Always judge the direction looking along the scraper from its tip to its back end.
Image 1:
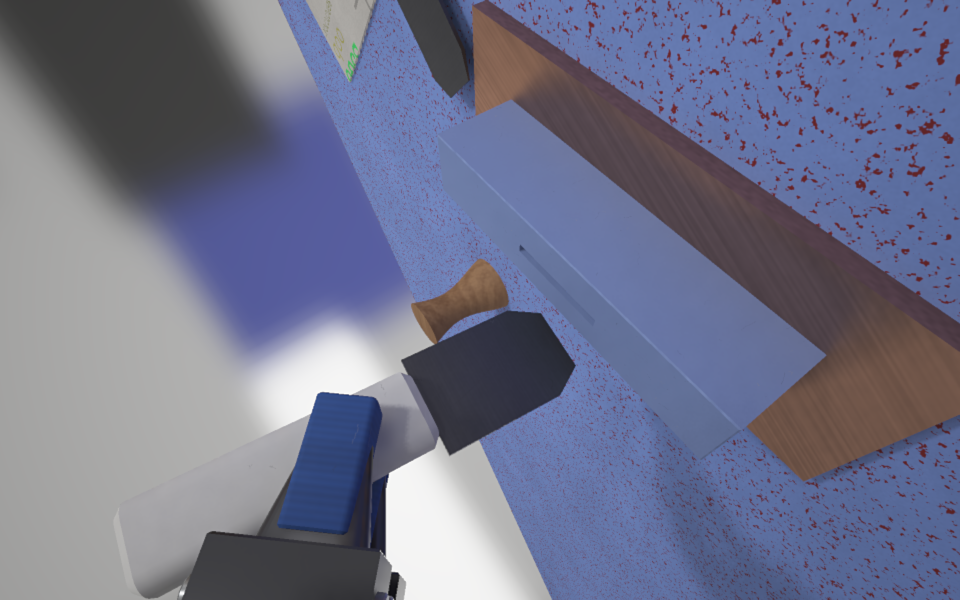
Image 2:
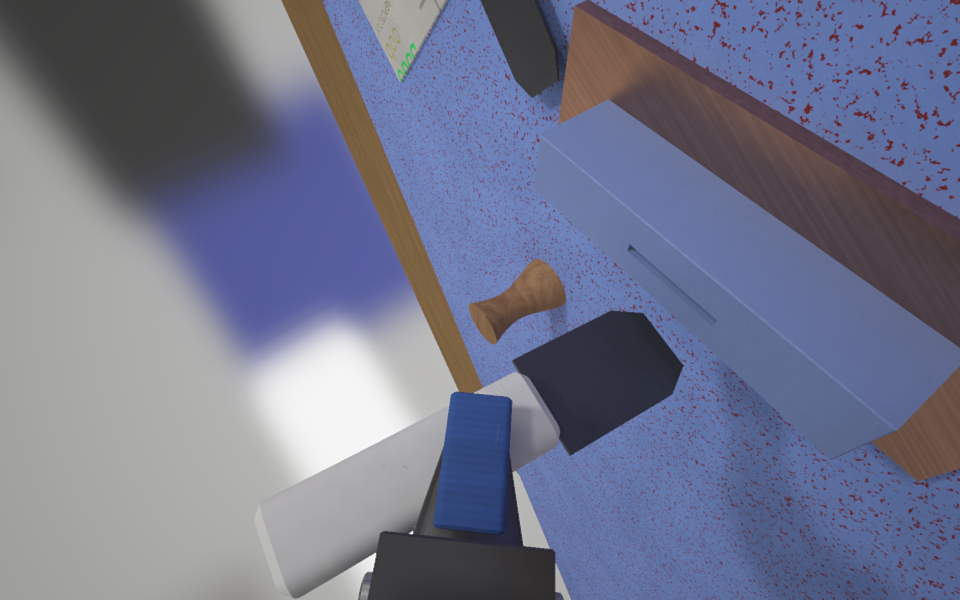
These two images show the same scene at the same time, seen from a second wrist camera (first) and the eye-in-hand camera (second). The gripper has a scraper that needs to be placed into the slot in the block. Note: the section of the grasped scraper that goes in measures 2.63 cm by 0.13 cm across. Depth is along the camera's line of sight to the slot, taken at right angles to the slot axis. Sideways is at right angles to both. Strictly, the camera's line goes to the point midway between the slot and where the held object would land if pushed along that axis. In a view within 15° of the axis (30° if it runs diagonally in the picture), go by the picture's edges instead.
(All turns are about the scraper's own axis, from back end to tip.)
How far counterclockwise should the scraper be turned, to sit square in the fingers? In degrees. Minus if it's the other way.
-7

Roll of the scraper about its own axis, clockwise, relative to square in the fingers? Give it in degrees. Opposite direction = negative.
-7

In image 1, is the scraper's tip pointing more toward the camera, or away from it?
away
